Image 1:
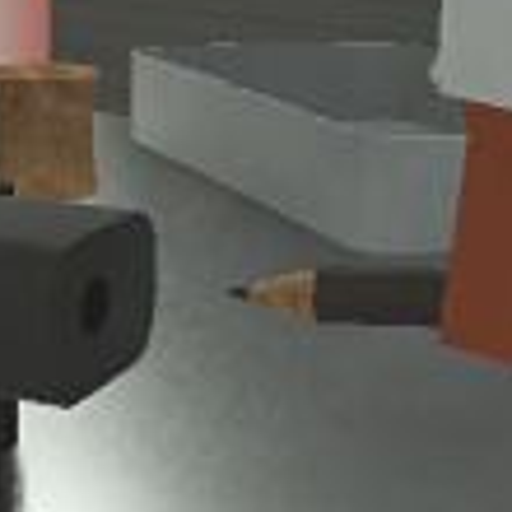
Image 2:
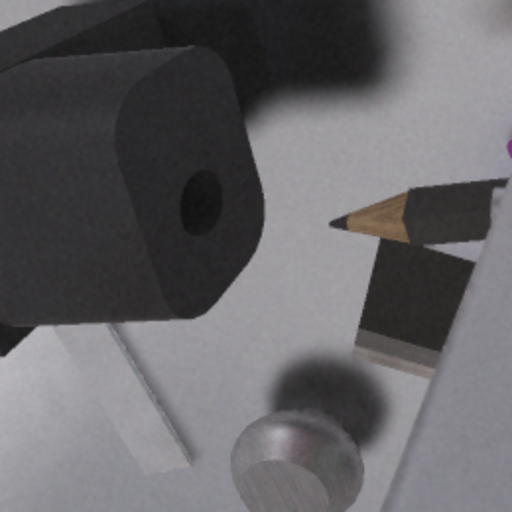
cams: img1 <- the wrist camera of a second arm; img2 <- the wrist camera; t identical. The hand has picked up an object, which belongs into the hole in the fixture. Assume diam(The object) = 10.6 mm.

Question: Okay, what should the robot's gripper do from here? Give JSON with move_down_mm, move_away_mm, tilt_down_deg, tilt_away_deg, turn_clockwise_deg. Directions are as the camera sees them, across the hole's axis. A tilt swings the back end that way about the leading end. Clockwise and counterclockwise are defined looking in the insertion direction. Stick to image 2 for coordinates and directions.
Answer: {"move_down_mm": -4.9, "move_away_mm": 5.2, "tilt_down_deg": 2, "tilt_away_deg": 8, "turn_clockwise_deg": 0}
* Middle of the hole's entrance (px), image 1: [95, 305]
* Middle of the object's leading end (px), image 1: [229, 292]
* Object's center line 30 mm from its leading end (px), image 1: [393, 296]
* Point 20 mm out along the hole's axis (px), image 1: [192, 320]
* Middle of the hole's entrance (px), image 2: [202, 202]
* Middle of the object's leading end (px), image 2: [331, 224]
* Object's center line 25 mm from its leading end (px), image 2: [464, 211]
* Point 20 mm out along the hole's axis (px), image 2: [305, 196]
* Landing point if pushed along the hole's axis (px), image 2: [180, 232]
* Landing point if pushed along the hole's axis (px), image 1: [92, 272]
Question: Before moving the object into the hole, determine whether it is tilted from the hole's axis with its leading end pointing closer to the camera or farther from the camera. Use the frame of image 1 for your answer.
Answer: Closer
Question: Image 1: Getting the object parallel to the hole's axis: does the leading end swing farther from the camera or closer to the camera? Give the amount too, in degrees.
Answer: Farther, 4 deg
